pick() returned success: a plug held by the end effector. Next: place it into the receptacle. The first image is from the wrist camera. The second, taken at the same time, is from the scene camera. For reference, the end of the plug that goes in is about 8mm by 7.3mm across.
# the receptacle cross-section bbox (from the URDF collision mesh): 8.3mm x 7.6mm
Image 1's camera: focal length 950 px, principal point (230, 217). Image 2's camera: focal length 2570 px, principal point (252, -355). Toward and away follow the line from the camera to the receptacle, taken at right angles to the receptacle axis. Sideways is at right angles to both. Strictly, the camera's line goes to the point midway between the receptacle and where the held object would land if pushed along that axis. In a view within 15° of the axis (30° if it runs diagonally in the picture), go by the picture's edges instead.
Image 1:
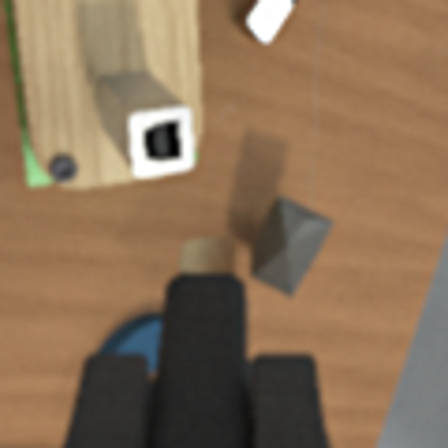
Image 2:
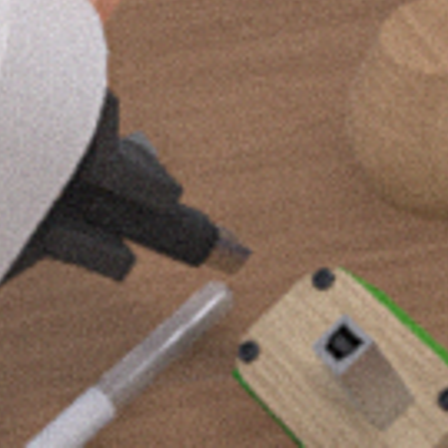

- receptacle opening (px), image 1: (162, 142)
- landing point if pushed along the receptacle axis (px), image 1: (122, 148)
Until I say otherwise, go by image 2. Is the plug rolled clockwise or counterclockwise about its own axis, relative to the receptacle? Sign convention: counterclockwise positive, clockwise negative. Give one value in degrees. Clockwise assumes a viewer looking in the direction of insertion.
-2
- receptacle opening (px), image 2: (342, 343)
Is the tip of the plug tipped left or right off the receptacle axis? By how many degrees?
right, 20°
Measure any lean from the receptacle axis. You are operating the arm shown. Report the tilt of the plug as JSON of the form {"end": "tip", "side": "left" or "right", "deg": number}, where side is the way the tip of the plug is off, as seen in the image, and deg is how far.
{"end": "tip", "side": "right", "deg": 20}
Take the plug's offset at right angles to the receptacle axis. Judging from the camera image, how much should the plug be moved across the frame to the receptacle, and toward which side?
7.5 mm toward the right
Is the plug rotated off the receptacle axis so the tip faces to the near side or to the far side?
far side
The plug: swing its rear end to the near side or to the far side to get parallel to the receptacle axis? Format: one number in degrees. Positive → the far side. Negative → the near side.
+3
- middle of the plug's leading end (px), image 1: (208, 262)
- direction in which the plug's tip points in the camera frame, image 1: [0.00, -0.43, 0.90]
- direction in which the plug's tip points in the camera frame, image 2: [0.63, 0.42, 0.66]
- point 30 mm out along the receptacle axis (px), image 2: (291, 274)
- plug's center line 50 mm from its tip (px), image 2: (81, 191)
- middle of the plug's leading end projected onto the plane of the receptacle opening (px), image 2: (318, 366)
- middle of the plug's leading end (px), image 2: (234, 254)
